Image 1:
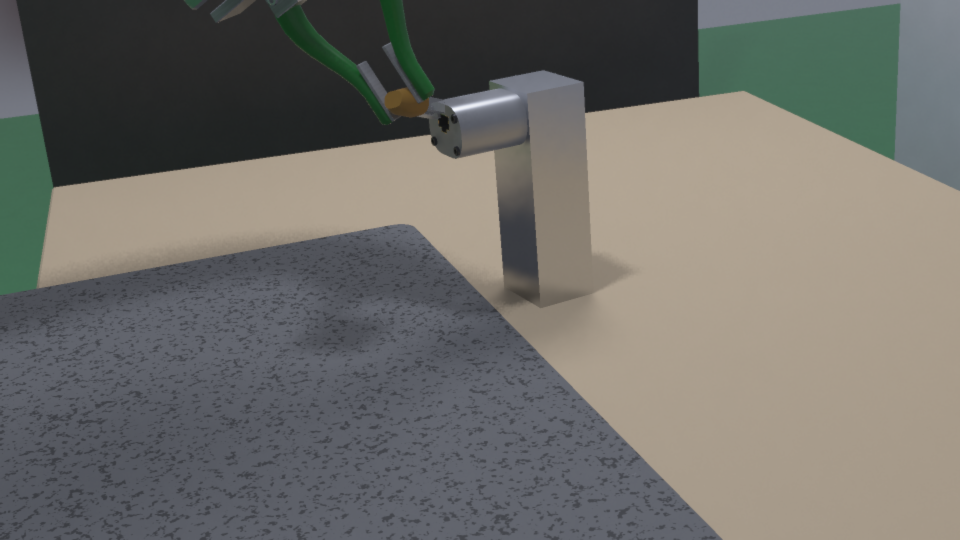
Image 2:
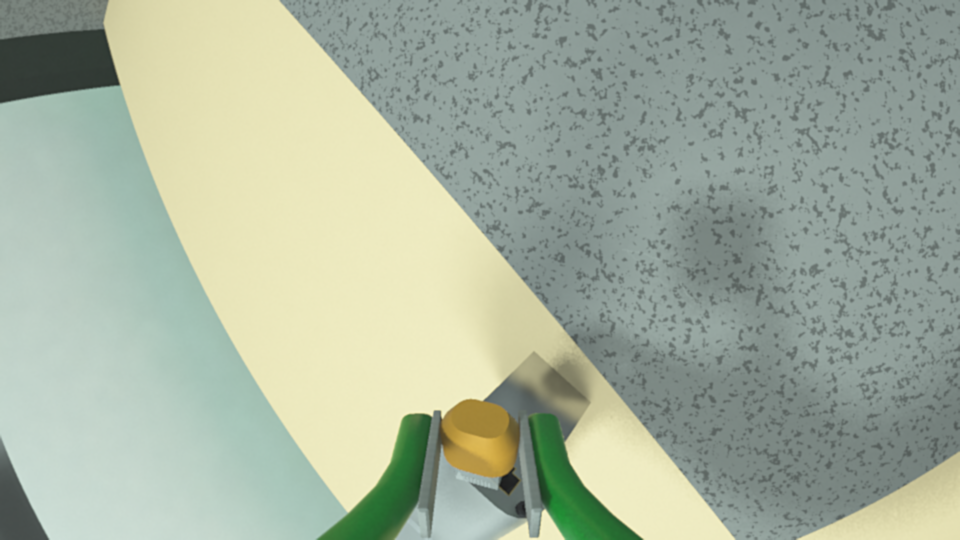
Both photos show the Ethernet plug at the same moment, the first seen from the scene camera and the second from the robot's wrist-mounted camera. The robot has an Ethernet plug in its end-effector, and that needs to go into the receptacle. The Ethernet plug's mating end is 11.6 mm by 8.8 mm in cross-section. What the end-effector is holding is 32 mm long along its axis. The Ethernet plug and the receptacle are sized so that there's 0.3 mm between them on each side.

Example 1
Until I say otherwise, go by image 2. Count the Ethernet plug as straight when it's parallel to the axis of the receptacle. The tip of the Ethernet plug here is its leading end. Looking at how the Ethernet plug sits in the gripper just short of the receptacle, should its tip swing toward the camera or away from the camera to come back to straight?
Its tip should swing 24° toward the camera.
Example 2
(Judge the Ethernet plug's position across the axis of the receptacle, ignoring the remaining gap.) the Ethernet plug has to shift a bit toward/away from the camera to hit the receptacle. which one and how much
away, 9 mm
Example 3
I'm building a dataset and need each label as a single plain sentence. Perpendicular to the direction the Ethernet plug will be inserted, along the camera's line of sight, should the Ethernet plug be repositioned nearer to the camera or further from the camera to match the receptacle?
It should be repositioned further from the camera.
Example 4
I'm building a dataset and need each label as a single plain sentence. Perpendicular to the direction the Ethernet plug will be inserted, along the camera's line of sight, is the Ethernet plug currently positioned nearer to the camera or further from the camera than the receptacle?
It is positioned nearer to the camera.
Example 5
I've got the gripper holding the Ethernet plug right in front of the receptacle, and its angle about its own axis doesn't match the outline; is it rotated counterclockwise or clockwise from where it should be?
It's rotated 20° counterclockwise from where it should be.
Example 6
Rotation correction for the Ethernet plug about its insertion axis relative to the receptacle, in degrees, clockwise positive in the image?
+20
